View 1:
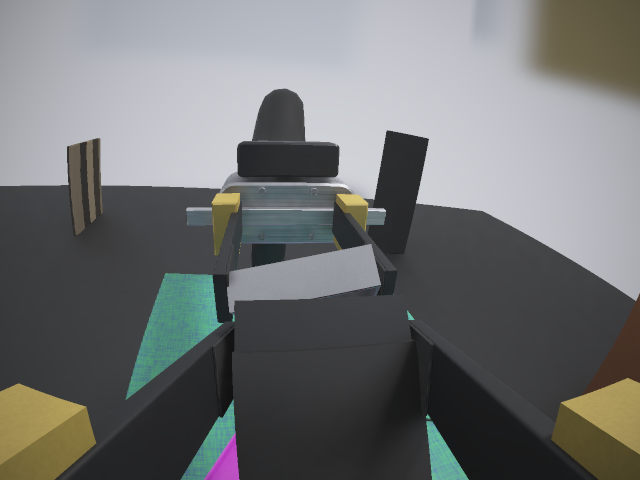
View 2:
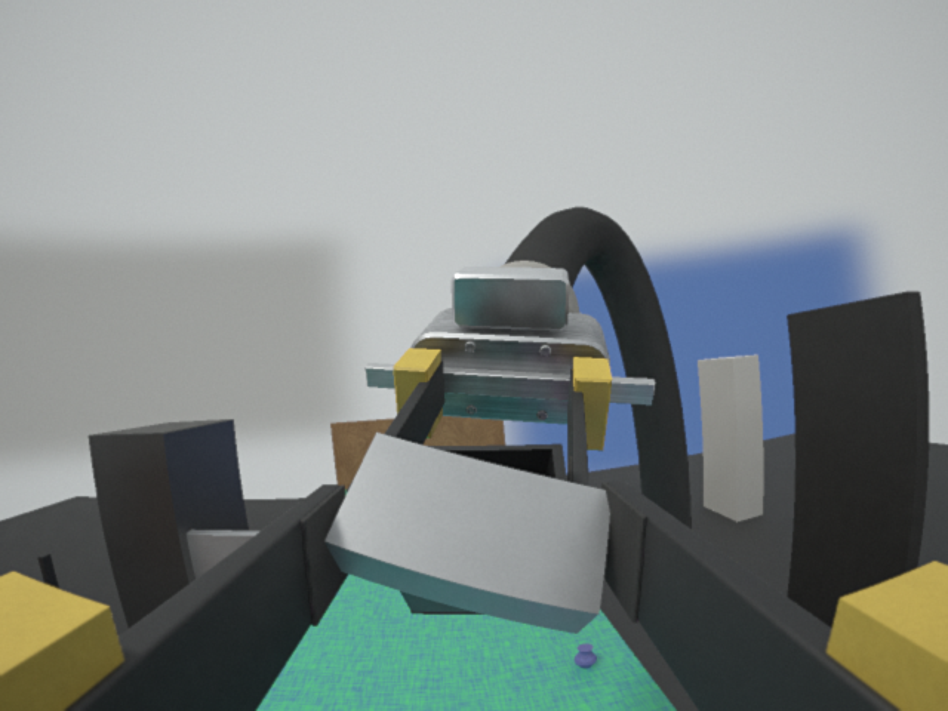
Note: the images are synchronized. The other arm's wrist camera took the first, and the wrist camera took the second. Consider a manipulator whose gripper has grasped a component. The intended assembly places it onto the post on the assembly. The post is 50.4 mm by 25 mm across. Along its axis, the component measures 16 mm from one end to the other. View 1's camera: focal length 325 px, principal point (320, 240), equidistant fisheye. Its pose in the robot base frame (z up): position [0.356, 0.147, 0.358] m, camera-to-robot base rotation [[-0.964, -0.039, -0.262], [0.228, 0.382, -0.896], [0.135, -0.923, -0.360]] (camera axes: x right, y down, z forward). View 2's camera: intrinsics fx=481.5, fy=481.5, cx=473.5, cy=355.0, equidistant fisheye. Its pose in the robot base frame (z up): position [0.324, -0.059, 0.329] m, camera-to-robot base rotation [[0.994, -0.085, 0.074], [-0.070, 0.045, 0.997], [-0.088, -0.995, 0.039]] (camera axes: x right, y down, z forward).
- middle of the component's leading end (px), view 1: (308, 307)
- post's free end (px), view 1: (316, 309)
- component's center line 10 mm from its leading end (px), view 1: (304, 282)
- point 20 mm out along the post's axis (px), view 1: (312, 253)
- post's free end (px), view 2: (471, 486)
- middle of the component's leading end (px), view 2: (470, 550)
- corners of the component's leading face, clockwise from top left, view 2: (380, 470), (591, 523), (576, 634), (336, 570)
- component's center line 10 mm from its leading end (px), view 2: (475, 531)
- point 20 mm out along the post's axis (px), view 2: (470, 445)
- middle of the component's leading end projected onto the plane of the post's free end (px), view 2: (470, 558)
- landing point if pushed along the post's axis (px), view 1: (310, 322)
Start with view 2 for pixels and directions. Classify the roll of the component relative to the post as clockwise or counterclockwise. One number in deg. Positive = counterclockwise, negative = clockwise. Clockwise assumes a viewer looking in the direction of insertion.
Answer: -14.7
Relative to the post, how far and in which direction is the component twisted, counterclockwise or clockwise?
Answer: It's twisted 14.7° clockwise.
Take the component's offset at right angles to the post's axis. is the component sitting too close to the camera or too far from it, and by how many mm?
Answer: too close to the camera, 20.1 mm
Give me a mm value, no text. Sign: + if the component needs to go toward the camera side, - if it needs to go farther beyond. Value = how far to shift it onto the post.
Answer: -20.1
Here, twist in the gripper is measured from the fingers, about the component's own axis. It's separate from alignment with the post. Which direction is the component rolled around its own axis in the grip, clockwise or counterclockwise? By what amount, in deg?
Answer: 14.5 degrees clockwise
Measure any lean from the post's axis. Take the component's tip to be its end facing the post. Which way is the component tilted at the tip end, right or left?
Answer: Left
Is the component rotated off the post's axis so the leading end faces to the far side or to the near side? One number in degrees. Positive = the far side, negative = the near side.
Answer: -3.9
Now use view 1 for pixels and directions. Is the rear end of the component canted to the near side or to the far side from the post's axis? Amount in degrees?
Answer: 4.9 degrees to the near side
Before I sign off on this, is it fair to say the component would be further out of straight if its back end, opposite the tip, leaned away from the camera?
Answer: No
